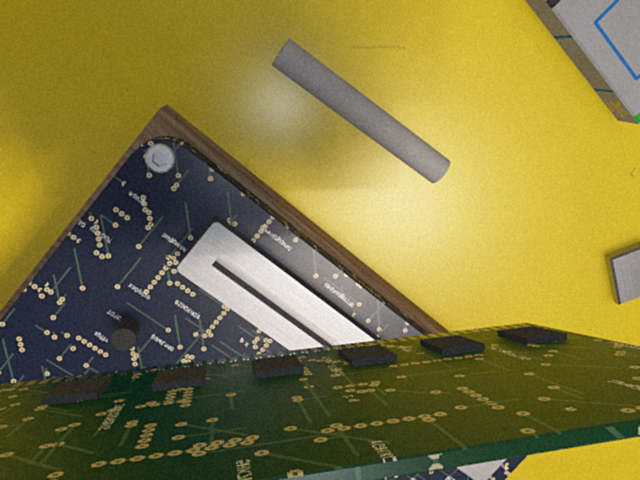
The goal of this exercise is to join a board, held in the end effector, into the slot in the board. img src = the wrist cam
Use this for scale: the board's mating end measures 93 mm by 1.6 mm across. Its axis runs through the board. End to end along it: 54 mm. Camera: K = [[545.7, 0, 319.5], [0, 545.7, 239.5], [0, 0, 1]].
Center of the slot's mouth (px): (364, 368)
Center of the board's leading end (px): (288, 354)
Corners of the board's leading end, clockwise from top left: (18, 381), (514, 323), (515, 332), (19, 391)
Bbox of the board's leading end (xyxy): [18, 323, 515, 391]
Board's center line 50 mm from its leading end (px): (360, 454)
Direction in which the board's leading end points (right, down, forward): [-0.18, 0.03, 0.98]
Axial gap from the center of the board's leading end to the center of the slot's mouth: 35 mm
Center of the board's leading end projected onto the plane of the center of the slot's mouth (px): (272, 287)

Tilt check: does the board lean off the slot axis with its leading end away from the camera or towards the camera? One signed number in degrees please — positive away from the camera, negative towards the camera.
16

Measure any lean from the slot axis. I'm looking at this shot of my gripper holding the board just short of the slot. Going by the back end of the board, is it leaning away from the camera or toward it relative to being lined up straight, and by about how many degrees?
Toward the camera, 16°

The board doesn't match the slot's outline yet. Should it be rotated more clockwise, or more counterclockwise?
It should be rotated more clockwise.

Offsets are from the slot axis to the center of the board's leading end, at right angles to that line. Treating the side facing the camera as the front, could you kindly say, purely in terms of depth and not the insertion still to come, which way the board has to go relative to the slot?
Toward the back

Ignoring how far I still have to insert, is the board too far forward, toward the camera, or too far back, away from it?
It's too far forward.

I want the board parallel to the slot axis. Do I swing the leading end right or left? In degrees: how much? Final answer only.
Right, 7°

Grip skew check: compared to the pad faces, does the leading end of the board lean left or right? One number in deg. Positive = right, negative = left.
-12
